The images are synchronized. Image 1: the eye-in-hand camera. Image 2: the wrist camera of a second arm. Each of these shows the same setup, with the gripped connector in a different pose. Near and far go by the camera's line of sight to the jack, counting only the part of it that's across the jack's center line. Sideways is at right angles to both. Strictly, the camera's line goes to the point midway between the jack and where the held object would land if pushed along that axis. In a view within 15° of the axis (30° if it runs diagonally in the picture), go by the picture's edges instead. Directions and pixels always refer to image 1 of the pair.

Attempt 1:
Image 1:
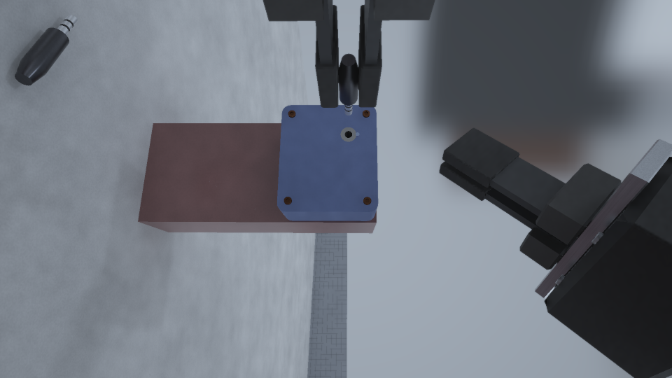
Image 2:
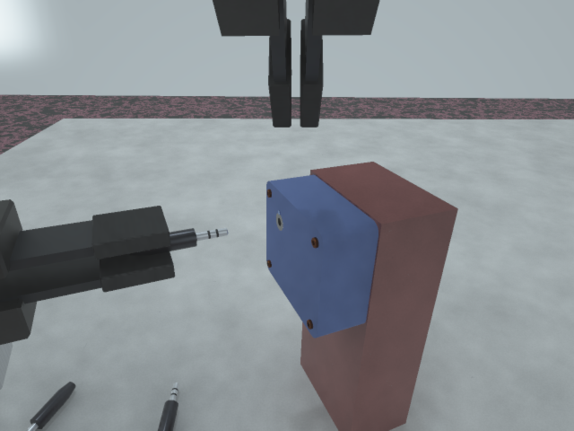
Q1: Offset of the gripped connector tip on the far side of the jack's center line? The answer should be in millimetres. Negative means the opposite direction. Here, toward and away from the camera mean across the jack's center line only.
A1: 0.0

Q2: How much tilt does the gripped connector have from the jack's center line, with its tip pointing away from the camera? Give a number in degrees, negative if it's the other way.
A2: 0

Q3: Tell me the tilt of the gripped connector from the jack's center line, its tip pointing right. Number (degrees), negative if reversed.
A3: 0

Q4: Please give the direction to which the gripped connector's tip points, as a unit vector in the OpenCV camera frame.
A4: [0.02, 0.27, 0.96]

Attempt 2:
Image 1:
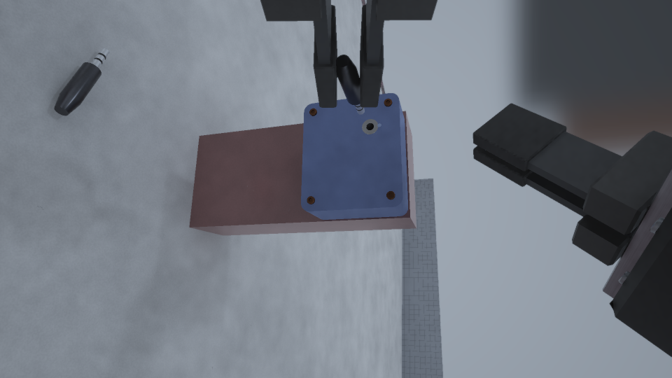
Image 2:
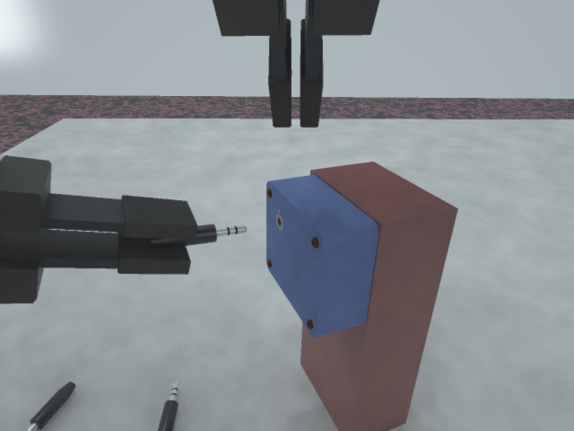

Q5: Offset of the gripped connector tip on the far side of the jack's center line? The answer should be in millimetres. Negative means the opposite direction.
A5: 1.0

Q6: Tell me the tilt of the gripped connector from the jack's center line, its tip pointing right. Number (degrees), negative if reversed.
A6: -3

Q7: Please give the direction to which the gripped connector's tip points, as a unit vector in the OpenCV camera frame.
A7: [0.22, 0.25, 0.94]

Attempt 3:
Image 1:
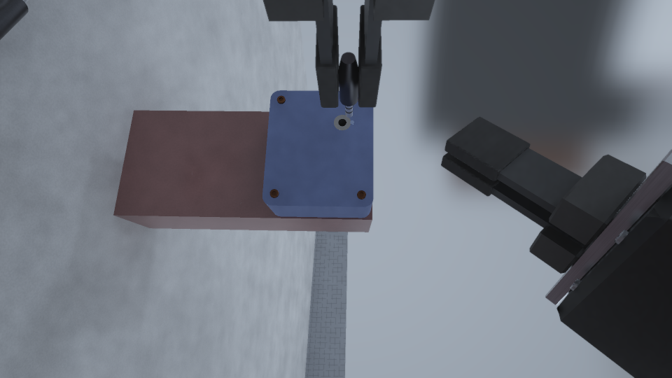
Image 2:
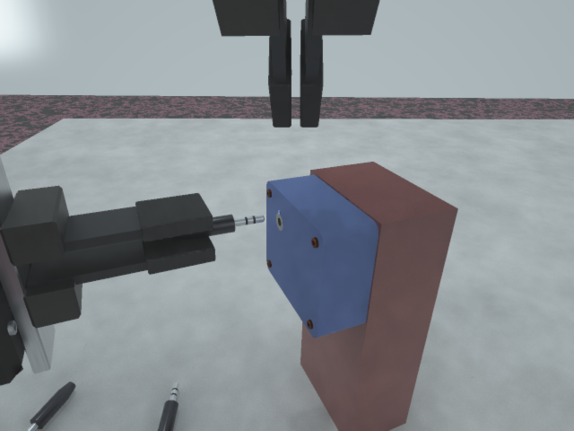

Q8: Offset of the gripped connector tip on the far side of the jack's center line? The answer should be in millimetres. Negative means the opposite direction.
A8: 0.1

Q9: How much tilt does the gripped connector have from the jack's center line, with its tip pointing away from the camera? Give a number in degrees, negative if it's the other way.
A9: -2

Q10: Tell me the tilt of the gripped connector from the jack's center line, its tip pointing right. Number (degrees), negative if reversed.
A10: 0

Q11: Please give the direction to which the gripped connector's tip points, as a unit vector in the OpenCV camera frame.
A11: [0.03, 0.31, 0.95]
